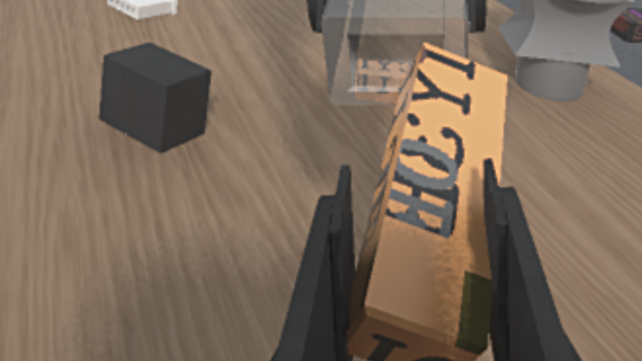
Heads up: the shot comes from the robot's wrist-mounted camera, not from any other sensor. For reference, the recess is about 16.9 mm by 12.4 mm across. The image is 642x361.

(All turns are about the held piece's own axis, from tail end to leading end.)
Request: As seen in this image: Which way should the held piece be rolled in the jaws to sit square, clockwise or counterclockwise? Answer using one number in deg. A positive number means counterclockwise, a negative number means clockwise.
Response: 22
